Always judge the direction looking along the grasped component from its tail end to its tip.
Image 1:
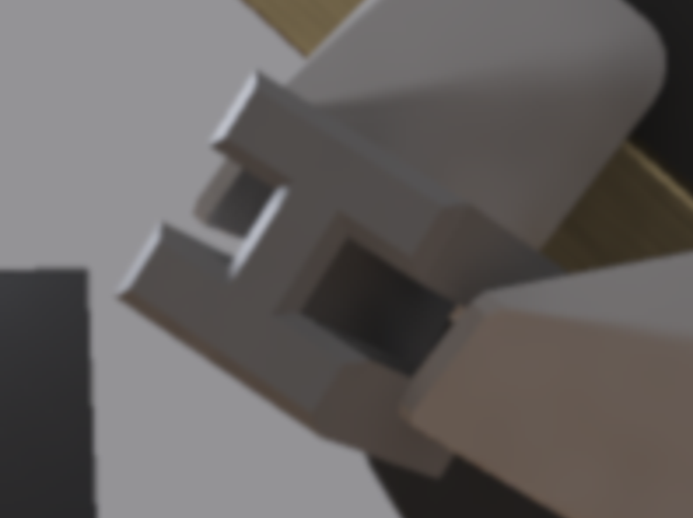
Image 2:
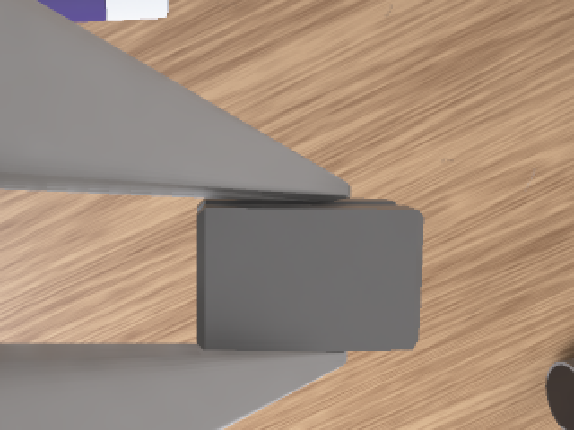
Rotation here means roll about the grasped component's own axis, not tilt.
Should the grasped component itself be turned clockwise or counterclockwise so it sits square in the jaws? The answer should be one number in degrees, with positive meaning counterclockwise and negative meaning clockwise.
10
